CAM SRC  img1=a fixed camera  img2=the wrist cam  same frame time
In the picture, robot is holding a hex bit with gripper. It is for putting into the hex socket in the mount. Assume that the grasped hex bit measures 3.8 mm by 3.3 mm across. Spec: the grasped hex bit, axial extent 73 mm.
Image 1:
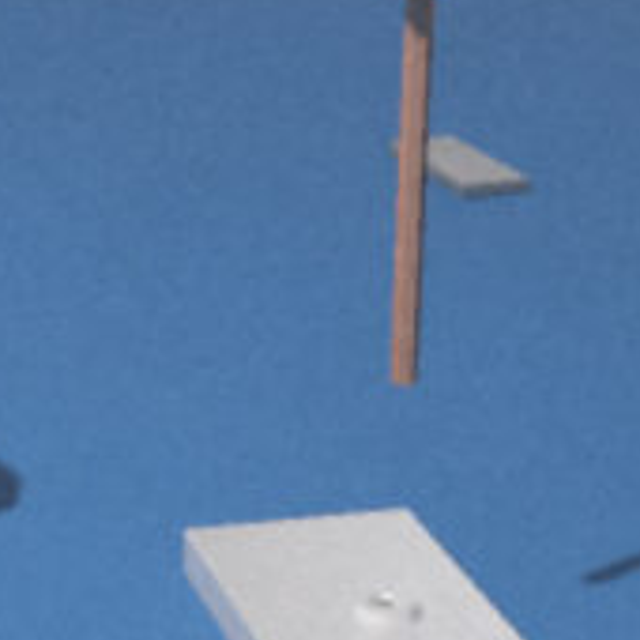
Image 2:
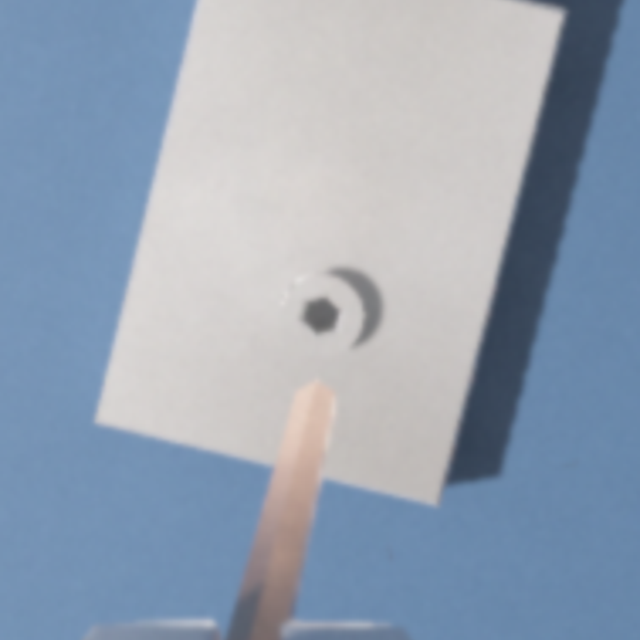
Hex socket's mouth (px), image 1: [385, 601]
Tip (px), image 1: [404, 382]
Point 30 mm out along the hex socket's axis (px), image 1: [396, 413]
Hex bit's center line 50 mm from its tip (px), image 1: [418, 35]
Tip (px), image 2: [316, 402]
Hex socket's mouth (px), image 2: [321, 316]
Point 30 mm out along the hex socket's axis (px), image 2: [309, 383]
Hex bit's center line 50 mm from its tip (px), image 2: [266, 606]
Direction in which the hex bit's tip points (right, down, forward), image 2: [0.01, -0.08, 1.00]
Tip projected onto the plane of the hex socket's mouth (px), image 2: [328, 320]
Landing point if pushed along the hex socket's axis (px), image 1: [391, 601]
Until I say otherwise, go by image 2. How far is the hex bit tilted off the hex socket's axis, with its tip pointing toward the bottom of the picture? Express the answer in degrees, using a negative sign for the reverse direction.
0
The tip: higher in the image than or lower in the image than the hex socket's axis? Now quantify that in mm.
Lower, 0.5 mm
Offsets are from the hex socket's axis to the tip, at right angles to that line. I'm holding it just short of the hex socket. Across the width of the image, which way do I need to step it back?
To the left.
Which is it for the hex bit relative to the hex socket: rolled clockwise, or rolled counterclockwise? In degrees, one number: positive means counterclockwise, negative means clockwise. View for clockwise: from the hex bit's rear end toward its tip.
13
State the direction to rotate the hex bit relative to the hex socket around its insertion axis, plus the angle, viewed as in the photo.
clockwise, 13°
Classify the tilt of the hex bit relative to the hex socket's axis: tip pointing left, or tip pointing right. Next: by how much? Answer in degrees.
Right, 1 deg
